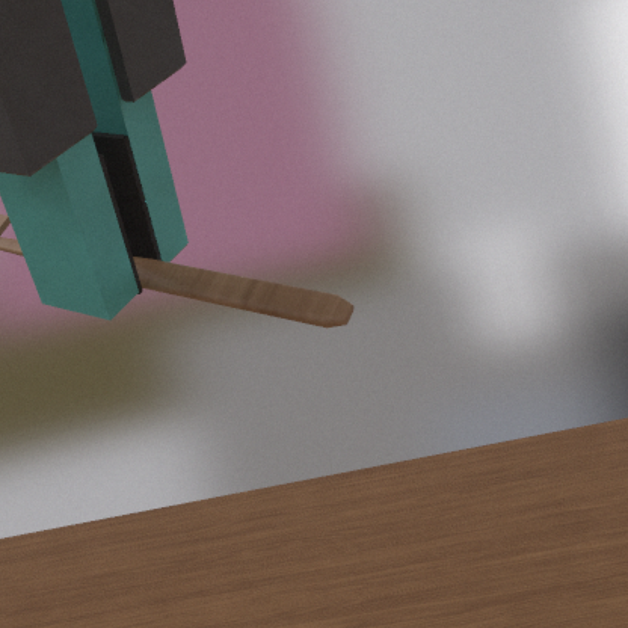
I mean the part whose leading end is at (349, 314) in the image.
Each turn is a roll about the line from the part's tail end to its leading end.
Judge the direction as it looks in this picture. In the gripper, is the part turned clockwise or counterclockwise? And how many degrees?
counterclockwise, 16°

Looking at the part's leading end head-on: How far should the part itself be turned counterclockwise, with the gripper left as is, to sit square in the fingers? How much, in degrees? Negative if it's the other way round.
-16

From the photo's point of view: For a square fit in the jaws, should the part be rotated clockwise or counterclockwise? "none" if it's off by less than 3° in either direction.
clockwise

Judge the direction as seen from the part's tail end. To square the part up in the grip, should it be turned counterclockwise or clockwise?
counterclockwise
